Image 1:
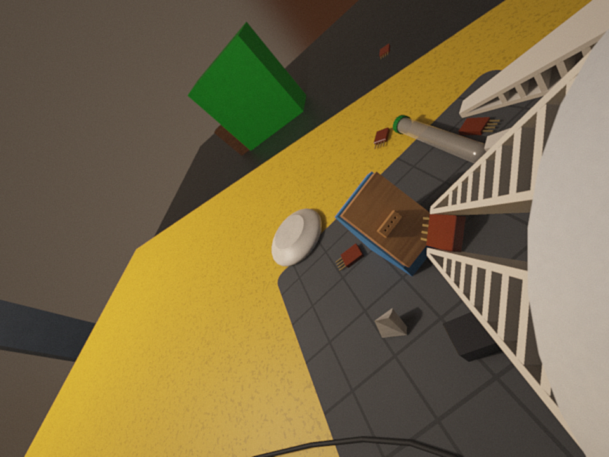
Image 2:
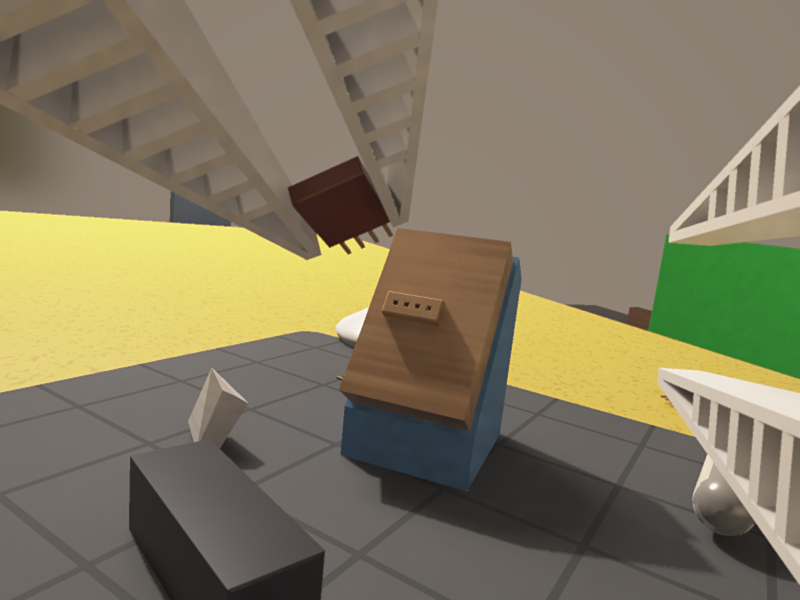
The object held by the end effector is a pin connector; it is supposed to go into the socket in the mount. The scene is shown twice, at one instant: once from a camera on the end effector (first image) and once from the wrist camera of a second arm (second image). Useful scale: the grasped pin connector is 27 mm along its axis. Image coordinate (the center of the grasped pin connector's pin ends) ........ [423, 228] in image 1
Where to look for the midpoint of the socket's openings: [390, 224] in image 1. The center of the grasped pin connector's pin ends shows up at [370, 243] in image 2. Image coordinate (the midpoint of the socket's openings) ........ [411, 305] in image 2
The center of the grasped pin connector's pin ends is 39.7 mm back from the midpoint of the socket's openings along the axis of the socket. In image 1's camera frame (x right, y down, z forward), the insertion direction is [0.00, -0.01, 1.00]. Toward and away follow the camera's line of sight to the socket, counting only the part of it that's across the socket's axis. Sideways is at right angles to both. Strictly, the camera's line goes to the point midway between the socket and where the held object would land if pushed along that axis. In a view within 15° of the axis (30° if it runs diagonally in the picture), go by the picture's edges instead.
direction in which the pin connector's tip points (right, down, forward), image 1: [-0.10, -0.09, 0.99]
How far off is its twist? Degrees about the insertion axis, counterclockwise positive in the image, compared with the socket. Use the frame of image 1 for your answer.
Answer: +33
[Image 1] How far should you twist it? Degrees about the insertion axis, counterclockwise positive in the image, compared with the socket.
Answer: -33
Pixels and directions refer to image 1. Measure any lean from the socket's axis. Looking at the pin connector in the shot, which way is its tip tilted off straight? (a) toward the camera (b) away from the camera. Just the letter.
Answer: a
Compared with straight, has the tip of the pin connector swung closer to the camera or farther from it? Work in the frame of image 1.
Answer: closer
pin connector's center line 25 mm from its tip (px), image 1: [455, 233]
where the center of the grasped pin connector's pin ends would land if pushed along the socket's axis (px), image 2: [408, 318]
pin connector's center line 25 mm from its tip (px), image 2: [328, 185]
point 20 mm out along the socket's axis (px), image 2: [395, 271]
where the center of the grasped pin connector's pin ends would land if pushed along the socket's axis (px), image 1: [395, 227]
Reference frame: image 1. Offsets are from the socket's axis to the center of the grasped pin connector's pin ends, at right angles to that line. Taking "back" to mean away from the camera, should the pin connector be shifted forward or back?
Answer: forward
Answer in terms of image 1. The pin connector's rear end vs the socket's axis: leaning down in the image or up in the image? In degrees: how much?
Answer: down, 4°
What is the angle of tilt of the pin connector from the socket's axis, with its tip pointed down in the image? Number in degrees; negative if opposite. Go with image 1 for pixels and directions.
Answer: -4
